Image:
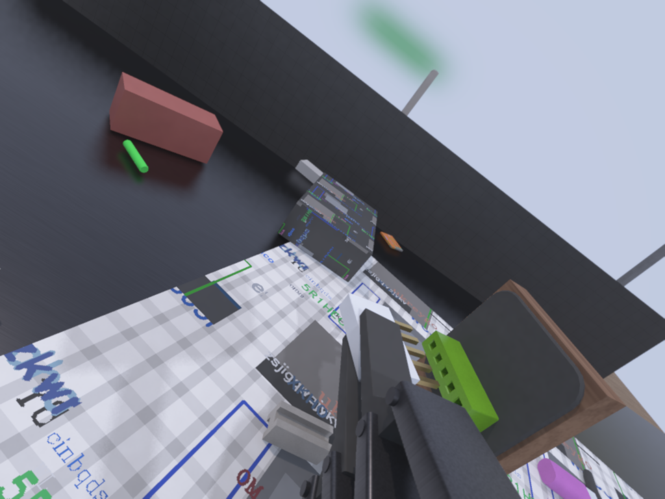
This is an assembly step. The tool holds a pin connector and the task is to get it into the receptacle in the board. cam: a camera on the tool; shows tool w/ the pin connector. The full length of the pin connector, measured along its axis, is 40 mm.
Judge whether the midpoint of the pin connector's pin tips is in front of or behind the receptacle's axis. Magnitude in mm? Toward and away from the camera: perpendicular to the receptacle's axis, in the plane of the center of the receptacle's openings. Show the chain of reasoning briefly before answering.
Leading end at x=422, y=355, receptacle at x=443, y=371
Gap along the axis ≈ 10.8 mm
Pushed straight in, it lands at x=439, y=362
Its miss has a component of 7.3 px away from the viewer
Scale that way ≈ 1.63 px/mm
Offset = 7.3 / 1.63 = 4.5 mm
Final answer: 4.5 mm behind
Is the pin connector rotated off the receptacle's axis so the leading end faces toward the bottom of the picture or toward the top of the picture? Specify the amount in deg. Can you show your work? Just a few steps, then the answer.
Leading end at x=422, y=355
30 mm back along its center line: x=372, y=338
If it were straight, that would be at x=372, y=332
The difference has a component of 5.8 px toward the bottom of the picture
At about 2.36 px/mm, that's 5.8 / 2.36 = 2.5 mm
Its back end leans asin(2.5 / 30) = 5° that way, so its leading end points toward the top of the picture
Final answer: 5° up
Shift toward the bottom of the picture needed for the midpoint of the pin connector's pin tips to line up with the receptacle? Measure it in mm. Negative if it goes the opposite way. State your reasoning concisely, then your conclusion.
Leading end at x=422, y=355, receptacle at x=443, y=371
Gap along the axis ≈ 10.8 mm
Pushed straight in, it lands at x=439, y=362
Its miss has a component of 7.1 px toward the top of the picture
Scale that way ≈ 2.17 px/mm
Offset = 7.1 / 2.17 = 3.3 mm
Final answer: +3.3
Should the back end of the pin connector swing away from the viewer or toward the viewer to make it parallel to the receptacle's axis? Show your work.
If it were straight, the pin connector would be seen about 48° from end-on
It's seen about 46° from end-on
Its back end leans 48 - 46 = 2° toward the viewer, so its leading end points away from the viewer
Final answer: Away
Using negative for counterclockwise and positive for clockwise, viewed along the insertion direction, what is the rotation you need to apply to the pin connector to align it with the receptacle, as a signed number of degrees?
+2°
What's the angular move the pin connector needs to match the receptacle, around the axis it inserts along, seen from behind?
2 degrees clockwise
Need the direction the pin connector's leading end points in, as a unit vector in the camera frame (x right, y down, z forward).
[0.84, 0.36, 0.41]
